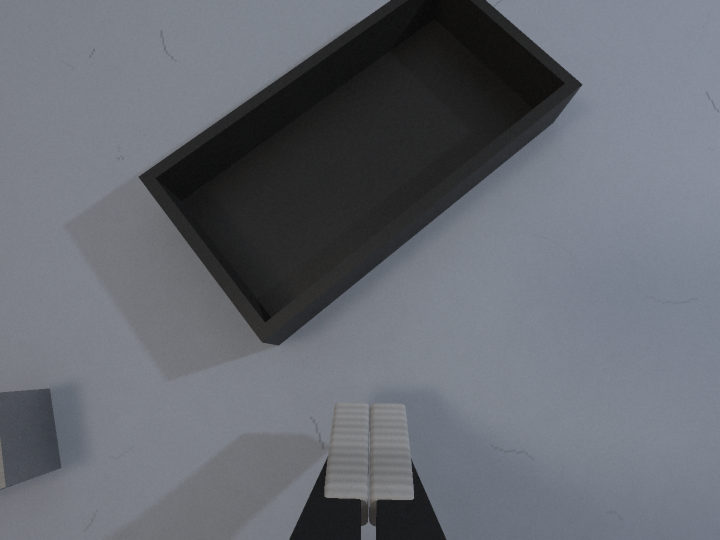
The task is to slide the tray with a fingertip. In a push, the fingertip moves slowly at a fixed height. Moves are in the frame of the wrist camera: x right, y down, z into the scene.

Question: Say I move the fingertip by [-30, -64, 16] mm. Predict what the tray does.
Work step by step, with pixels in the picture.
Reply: The push goes from [369, 414] to [275, 199].
In the picture, it goes mostly up.
The center of mass is at [364, 153]. Projected to the push's height, it's at [363, 138].
The push's line passes left of the center of mass.
Pushing up, left of the center of mass, turns it clockwise.
Answer: It slides, and turns clockwise by about 25° (seen from above).

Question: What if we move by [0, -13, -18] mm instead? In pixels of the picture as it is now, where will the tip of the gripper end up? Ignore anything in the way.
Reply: [371, 388]

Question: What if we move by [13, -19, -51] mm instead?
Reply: [466, 416]

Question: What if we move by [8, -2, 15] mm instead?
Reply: [393, 391]

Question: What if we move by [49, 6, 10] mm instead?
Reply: [526, 420]

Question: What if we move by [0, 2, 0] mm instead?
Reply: [369, 420]
